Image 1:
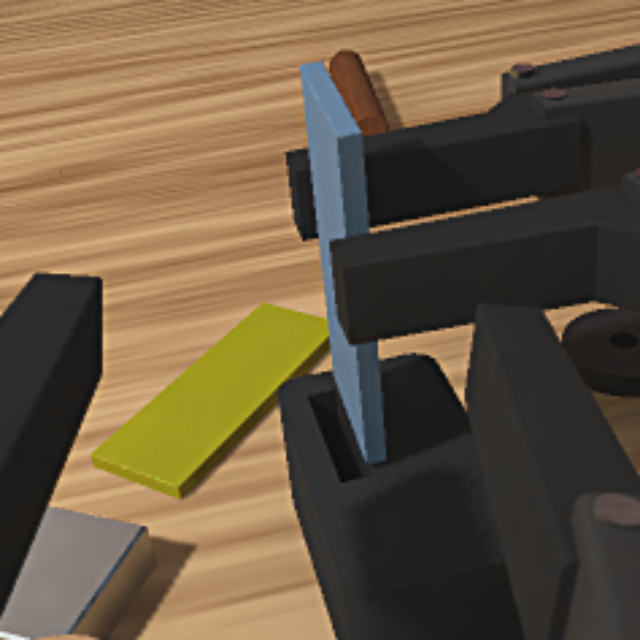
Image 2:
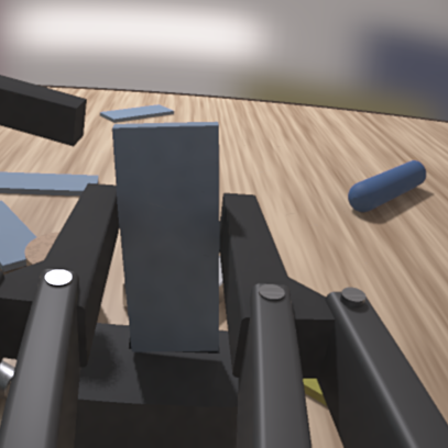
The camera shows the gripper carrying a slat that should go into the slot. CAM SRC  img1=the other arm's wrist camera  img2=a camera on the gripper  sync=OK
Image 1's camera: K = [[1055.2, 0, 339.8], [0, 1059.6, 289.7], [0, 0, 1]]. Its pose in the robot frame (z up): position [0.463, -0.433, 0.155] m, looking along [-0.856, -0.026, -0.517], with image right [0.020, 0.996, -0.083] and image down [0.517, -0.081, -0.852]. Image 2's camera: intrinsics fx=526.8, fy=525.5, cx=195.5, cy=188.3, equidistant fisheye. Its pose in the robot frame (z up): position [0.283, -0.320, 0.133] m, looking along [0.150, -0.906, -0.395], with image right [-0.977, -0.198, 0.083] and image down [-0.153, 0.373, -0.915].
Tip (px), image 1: (358, 416)
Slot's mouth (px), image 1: (337, 433)
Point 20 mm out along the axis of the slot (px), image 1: (328, 346)
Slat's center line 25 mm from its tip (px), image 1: (349, 312)
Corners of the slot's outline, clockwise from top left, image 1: (307, 395), (335, 389), (372, 475), (340, 483)
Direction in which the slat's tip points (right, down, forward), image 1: [0.08, 0.80, 0.60]
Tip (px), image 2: (175, 348)
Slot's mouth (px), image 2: (174, 345)
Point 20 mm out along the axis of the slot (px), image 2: (178, 291)
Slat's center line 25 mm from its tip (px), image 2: (171, 276)
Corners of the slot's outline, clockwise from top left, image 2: (129, 336), (218, 341), (219, 353), (128, 349)
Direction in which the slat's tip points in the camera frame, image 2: [0.02, 0.93, 0.38]
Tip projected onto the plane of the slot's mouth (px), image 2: (174, 354)
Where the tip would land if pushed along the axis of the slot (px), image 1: (359, 427)
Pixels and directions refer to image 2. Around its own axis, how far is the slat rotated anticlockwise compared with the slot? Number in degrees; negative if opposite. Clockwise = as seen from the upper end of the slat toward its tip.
-1
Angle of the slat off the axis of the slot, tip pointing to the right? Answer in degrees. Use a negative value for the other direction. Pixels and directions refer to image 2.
6
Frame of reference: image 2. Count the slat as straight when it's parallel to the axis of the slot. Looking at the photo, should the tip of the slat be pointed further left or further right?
It should be pointed further left.
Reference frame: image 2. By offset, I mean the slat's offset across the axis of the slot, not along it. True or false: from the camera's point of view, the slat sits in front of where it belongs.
True
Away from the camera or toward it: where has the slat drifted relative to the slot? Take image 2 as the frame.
Toward it
